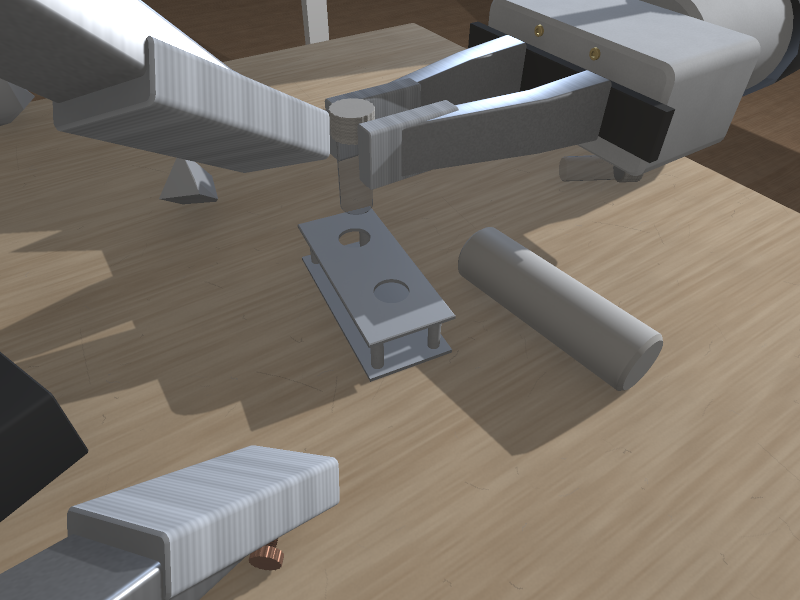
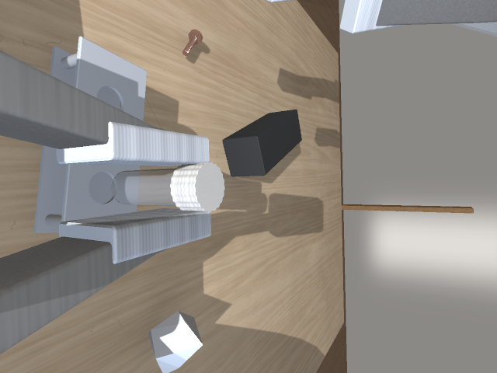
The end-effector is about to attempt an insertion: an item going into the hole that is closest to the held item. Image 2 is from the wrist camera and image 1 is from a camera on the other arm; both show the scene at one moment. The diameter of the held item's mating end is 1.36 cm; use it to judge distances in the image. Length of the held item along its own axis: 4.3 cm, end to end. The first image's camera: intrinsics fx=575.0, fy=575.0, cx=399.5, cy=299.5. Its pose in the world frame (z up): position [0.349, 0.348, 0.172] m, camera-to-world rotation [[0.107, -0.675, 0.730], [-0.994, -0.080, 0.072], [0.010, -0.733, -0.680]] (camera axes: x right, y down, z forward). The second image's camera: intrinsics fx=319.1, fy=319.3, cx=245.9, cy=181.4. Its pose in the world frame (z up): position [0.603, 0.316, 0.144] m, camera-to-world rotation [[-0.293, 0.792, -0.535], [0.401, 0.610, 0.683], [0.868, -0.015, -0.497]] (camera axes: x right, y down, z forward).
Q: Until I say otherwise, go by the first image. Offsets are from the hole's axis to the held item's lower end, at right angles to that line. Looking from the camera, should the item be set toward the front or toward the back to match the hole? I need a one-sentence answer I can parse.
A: It should be set toward the front.
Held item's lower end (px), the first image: (356, 206)
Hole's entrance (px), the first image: (354, 237)
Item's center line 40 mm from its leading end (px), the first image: (352, 116)
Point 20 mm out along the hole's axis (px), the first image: (352, 198)
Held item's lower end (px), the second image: (124, 187)
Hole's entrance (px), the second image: (103, 187)
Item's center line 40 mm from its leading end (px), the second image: (203, 186)
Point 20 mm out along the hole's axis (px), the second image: (135, 187)
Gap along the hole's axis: 15.5 mm
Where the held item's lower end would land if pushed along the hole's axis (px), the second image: (100, 187)
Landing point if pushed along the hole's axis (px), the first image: (358, 236)
